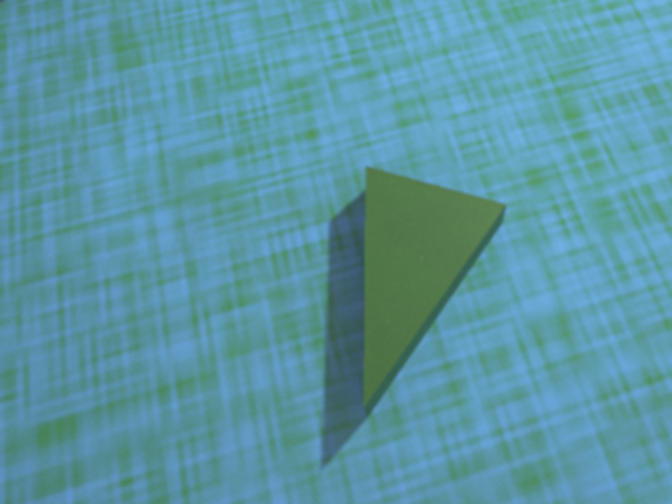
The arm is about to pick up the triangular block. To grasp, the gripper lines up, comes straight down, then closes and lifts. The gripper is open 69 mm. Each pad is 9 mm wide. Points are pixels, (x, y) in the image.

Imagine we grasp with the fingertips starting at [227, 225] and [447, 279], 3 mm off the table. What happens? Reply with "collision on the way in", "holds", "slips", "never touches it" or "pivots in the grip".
collision on the way in
